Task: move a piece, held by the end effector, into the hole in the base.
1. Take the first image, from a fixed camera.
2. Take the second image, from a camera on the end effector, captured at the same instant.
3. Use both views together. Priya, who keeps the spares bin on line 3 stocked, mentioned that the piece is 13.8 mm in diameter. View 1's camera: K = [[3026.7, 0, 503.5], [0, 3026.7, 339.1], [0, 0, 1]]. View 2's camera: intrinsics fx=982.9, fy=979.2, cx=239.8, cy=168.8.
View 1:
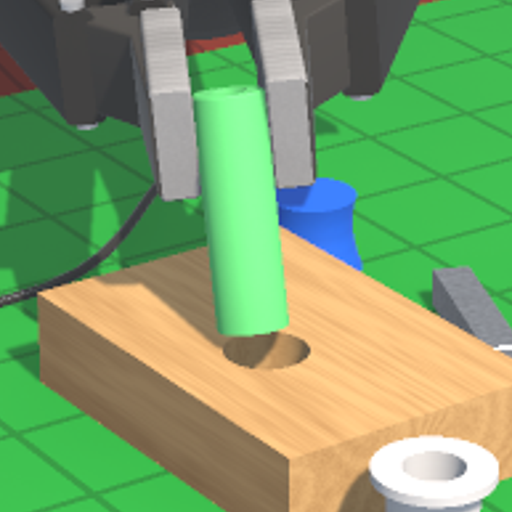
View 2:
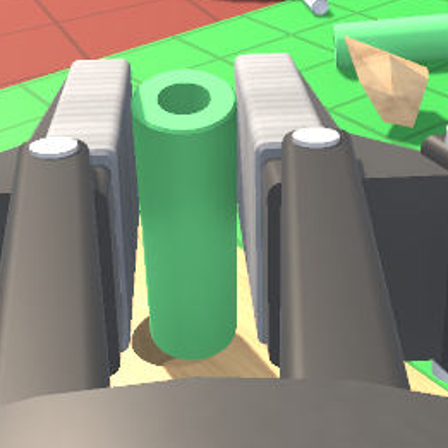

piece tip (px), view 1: (253, 327)
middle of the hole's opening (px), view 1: (266, 350)
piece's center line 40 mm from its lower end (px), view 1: (230, 119)
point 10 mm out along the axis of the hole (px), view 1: (266, 302)
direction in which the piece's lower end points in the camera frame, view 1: [0.09, 0.97, 0.22]
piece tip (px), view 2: (193, 325)
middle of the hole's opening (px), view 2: (181, 334)
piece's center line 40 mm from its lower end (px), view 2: (185, 130)
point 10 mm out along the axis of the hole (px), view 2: (173, 283)
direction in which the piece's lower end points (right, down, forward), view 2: [0.00, 0.75, 0.66]
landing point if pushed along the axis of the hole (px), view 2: (196, 343)
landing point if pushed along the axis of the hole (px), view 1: (253, 344)

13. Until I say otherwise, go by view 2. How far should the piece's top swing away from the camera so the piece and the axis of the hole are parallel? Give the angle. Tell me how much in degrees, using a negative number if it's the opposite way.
14

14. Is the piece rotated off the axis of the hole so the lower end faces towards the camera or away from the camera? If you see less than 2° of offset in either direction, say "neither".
away

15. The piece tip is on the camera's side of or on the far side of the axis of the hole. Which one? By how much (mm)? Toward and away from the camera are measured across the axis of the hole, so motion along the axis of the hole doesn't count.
camera's side, 3.0 mm

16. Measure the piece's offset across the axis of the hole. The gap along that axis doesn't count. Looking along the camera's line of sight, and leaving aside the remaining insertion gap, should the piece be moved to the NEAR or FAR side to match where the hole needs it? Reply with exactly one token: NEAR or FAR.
FAR

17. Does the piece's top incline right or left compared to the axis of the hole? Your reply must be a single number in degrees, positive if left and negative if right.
-4

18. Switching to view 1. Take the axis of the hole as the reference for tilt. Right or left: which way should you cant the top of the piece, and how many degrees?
Right, 6 degrees

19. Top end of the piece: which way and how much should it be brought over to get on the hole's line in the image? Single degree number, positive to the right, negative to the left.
6°

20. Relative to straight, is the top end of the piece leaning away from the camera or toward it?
It leans 13 degrees away from the camera.

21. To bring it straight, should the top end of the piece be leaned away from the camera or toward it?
Lean it 13 degrees toward the camera.

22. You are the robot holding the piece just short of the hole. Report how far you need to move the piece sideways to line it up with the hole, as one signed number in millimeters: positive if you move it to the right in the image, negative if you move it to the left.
+2.5 mm

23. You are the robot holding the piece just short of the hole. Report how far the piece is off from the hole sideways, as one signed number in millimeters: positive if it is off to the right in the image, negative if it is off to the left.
-2.5 mm
